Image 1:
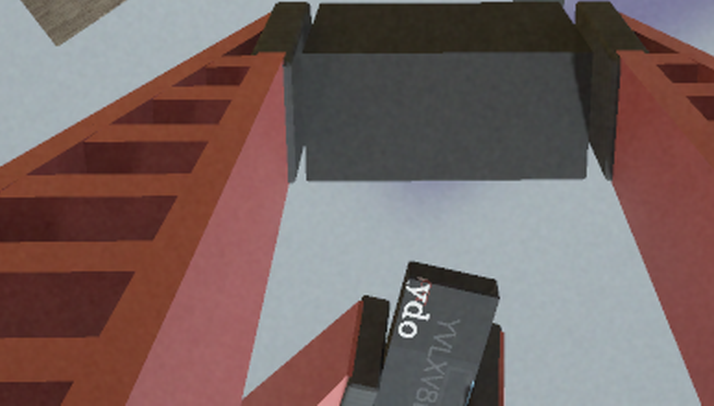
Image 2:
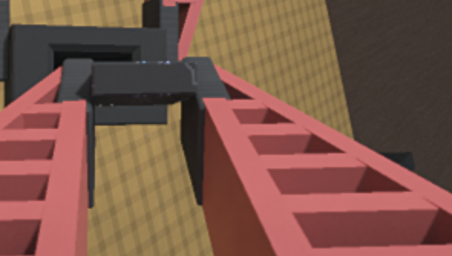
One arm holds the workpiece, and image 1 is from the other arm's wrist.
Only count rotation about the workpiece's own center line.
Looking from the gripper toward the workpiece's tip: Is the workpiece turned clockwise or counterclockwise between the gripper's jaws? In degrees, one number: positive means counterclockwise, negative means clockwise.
0.0

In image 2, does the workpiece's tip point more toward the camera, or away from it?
away
